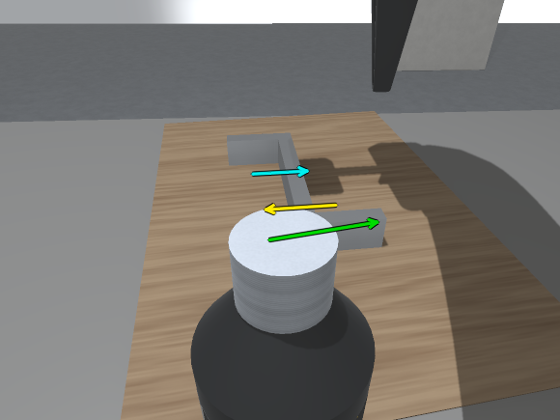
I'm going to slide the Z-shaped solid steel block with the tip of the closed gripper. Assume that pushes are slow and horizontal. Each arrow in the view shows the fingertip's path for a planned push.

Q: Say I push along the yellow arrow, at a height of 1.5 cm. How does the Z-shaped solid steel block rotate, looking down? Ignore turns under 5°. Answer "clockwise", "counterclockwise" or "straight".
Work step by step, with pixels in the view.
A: The push goes from (335, 205) to (266, 209).
In the view, it goes mostly left.
The center of mass is at (293, 183).
The push's line passes below the center of mass.
Pushing left, below the center of mass, turns it clockwise.
Answer: clockwise
